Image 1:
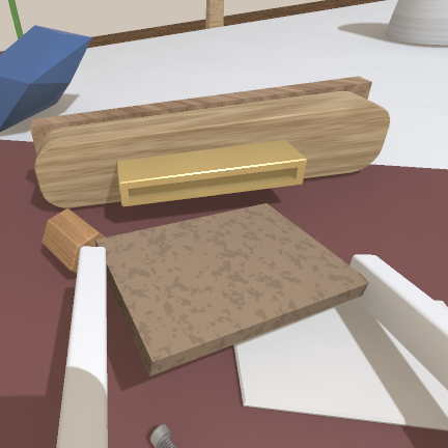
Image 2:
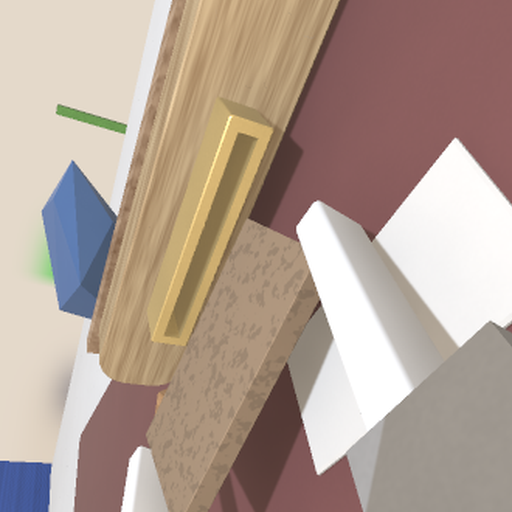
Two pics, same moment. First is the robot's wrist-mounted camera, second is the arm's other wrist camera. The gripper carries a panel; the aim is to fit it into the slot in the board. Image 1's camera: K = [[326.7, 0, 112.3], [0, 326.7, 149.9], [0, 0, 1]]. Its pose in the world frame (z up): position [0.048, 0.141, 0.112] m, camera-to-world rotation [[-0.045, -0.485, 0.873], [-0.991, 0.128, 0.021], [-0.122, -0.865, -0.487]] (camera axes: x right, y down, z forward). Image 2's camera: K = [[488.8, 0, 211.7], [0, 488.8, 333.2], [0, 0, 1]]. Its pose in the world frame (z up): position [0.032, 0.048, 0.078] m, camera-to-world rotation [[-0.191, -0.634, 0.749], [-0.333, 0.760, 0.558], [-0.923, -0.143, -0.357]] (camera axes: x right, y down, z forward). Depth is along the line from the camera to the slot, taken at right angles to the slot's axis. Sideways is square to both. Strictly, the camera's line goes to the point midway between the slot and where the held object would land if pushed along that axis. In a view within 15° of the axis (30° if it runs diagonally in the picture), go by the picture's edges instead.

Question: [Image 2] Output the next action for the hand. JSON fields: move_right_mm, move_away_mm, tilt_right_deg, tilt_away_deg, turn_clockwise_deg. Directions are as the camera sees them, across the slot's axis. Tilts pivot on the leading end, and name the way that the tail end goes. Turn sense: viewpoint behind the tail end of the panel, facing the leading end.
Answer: {"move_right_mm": 7.8, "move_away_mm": -12.2, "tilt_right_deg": -10, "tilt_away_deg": 15, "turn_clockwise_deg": -10}
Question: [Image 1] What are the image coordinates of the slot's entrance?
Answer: (212, 183)
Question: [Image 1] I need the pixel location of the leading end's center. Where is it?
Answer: (188, 225)
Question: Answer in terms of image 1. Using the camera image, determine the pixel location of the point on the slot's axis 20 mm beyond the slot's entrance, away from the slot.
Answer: (231, 218)
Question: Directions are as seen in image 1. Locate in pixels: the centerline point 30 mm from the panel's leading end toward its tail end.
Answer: (251, 297)
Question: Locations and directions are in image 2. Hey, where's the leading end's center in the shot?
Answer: (201, 335)
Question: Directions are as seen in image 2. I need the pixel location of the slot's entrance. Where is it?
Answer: (204, 249)
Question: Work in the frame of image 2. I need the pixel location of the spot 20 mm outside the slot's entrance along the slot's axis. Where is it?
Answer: (219, 289)
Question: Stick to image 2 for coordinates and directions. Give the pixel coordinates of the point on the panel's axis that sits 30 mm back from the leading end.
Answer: (238, 388)
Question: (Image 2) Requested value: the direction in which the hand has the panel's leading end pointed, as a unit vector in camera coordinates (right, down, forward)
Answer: [-0.28, -0.37, 0.88]
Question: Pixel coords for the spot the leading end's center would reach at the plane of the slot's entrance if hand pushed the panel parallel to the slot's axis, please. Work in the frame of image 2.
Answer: (189, 291)
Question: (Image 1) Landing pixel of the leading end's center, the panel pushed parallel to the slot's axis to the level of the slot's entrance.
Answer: (175, 188)
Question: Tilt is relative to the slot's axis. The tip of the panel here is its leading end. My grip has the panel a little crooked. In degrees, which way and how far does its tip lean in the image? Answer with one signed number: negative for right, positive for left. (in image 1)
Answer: 16.9°
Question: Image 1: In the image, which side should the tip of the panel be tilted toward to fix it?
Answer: Right
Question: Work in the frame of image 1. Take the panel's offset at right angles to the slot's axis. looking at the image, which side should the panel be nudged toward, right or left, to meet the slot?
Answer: right
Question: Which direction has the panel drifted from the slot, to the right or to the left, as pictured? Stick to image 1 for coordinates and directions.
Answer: It has drifted to the left.
